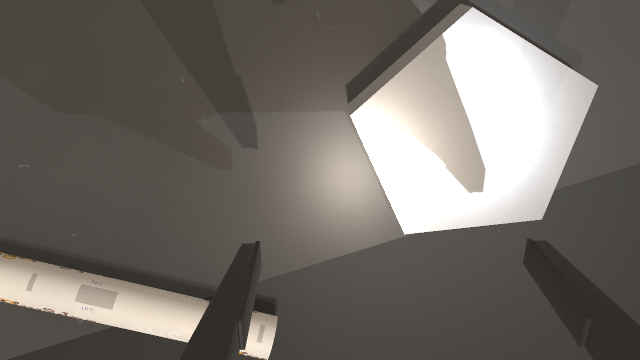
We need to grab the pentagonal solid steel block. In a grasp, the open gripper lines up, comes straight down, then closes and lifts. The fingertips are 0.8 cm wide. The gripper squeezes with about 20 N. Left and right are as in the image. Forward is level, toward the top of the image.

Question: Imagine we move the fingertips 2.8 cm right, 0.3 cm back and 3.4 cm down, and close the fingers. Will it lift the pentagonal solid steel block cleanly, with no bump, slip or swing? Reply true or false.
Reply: true

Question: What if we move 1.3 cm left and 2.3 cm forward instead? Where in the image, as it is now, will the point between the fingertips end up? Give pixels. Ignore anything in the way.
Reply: [344, 172]

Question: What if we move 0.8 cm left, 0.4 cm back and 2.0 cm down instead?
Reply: [358, 229]

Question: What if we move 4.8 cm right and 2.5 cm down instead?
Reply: [535, 209]
